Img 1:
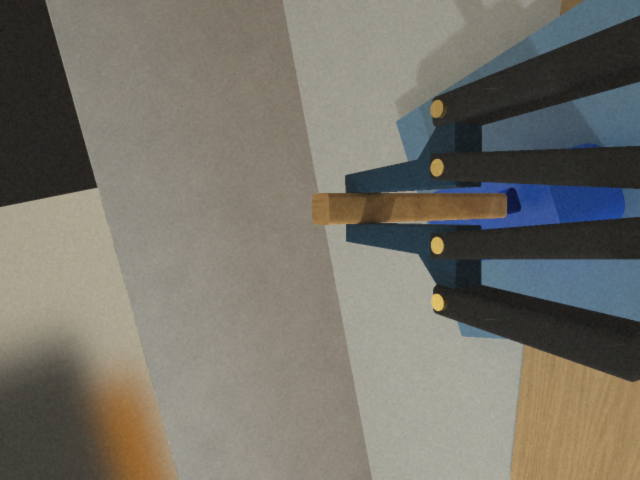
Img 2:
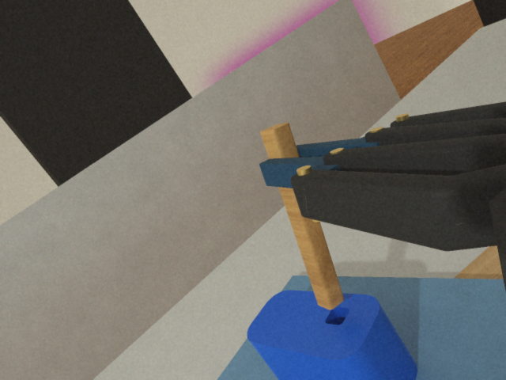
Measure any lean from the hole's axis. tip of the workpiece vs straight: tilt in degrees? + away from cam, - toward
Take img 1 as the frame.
+8°

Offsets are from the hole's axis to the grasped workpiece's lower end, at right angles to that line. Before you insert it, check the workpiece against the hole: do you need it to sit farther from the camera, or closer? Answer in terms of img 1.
Farther

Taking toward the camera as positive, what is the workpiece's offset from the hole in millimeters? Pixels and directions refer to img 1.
2.0 mm

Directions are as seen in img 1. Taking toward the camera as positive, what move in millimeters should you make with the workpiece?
-2.0 mm

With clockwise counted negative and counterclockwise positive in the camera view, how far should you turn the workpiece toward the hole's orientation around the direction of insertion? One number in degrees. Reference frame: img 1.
+12°

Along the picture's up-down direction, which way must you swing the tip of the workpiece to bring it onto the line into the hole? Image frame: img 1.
Upward
